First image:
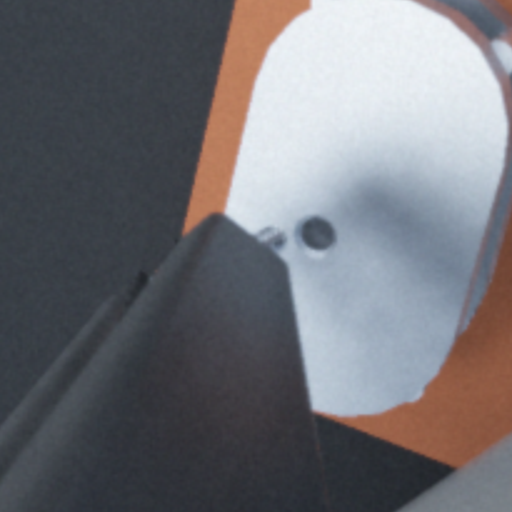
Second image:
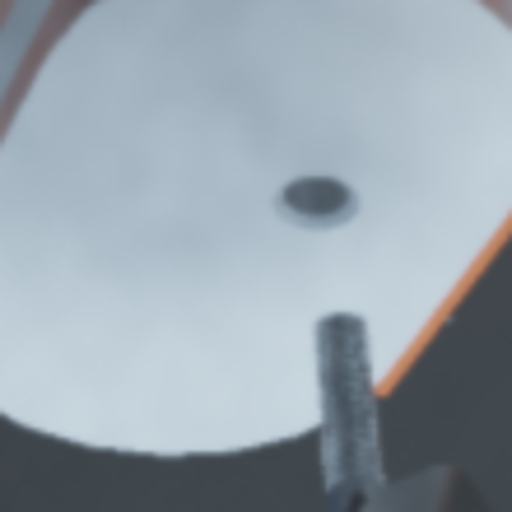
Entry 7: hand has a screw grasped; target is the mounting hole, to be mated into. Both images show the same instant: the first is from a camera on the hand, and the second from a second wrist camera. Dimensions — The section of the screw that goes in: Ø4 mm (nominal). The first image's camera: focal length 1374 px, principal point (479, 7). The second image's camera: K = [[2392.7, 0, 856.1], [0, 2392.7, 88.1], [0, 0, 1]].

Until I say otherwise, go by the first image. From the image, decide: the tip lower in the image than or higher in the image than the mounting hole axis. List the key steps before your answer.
Tip at (274, 239), mounting hole at (315, 236)
Gap along the axis ≈ 9.0 mm
Pushed straight in, it lands at (299, 217)
Its miss has a component of 17.6 px toward the top of the picture
Scale that way ≈ 6.9 px/mm
Offset = 17.6 / 6.9 = 2.6 mm
Answer: Higher
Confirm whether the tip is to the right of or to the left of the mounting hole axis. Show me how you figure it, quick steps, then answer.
Tip at (274, 239), mounting hole at (315, 236)
Gap along the axis ≈ 9.0 mm
Pushed straight in, it lands at (299, 217)
Its miss has a component of 15.2 px left
Scale that way ≈ 6.82 px/mm
Offset = 15.2 / 6.82 = 2.2 mm
Answer: Left
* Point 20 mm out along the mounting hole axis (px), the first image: (257, 290)
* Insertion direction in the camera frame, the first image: [0.24, -0.18, 0.95]
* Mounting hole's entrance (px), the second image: (316, 203)
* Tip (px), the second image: (340, 324)
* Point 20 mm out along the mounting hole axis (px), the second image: (309, 428)
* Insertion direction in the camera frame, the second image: [-0.12, -0.74, 0.66]
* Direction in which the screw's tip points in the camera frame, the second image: [-0.20, -0.79, 0.58]
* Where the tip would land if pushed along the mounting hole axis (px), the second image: (342, 227)
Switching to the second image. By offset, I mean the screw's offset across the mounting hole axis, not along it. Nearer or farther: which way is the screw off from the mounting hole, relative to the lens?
Farther
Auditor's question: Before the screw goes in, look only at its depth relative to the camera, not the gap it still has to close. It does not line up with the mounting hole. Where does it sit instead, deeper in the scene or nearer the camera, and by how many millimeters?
Deeper in the scene, 2.8 mm
